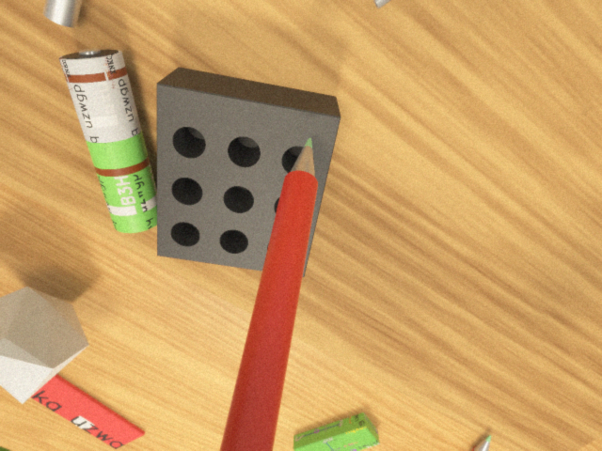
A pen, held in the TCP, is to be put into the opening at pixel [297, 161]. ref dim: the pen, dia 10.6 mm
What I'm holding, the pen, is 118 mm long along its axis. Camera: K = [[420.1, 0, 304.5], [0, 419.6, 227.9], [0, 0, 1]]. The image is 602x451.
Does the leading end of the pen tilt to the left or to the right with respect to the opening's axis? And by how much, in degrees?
Right, 8 degrees
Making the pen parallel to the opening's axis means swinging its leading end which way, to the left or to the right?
Left
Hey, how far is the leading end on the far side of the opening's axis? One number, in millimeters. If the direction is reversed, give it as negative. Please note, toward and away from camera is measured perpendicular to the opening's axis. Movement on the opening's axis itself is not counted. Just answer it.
-11
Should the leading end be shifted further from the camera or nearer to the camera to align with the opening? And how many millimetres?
Further, 11 mm
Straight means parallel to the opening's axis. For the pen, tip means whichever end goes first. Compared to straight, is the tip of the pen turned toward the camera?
Yes
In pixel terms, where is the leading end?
[309, 139]
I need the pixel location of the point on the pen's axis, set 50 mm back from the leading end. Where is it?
[284, 264]
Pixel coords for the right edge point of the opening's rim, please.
[313, 161]
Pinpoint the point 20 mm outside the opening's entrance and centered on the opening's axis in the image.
[296, 185]
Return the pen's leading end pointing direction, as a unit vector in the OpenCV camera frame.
[0.14, -0.79, 0.59]
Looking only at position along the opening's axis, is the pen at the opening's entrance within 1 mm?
No
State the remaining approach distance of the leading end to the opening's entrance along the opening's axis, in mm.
8 mm
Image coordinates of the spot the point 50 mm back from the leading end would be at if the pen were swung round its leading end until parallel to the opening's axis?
[311, 211]
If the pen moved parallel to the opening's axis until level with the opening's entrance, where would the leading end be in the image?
[309, 131]
